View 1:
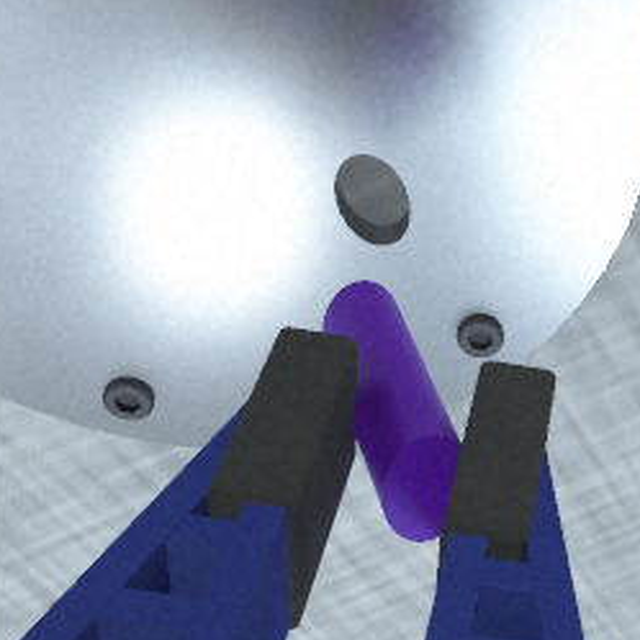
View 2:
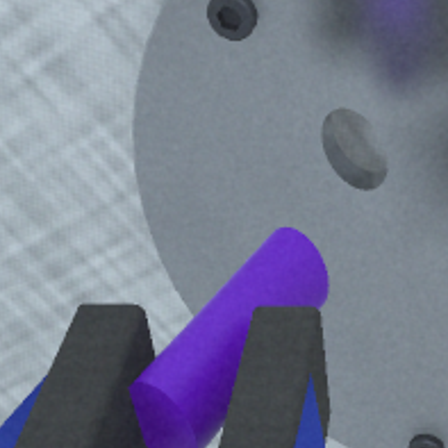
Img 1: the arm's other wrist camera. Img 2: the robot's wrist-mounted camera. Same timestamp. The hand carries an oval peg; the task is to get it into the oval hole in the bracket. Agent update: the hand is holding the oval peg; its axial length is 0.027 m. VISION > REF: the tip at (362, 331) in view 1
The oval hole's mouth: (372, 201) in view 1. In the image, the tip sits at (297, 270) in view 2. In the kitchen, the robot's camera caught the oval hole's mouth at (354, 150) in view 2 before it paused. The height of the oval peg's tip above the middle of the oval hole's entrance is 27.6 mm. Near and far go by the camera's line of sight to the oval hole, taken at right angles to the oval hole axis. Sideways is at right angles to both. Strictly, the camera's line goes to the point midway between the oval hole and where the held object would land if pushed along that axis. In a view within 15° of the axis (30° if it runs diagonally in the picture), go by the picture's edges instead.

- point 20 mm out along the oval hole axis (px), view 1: (365, 291)
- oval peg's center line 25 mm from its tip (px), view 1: (421, 475)
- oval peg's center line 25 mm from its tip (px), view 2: (174, 411)
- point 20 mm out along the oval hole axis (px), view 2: (315, 233)
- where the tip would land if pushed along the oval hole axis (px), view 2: (354, 150)
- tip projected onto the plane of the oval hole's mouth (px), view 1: (372, 201)
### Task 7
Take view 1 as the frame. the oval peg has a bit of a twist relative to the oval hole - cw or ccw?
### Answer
cw
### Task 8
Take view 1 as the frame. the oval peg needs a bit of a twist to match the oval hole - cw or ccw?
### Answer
ccw
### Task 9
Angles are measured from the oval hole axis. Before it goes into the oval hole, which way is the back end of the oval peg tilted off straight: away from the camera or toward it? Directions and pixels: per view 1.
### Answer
The back end is tilted 4° toward the camera.
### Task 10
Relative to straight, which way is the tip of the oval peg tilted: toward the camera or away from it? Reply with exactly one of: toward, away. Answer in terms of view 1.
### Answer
away
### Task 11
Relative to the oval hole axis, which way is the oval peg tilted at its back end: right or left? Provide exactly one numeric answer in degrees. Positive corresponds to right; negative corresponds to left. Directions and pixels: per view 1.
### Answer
14
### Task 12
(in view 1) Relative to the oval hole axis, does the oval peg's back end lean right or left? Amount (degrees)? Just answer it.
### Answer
right, 14°
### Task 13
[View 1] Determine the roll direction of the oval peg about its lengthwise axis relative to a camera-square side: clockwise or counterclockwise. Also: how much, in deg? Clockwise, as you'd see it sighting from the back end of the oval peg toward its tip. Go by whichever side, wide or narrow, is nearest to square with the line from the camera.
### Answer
clockwise, 20°
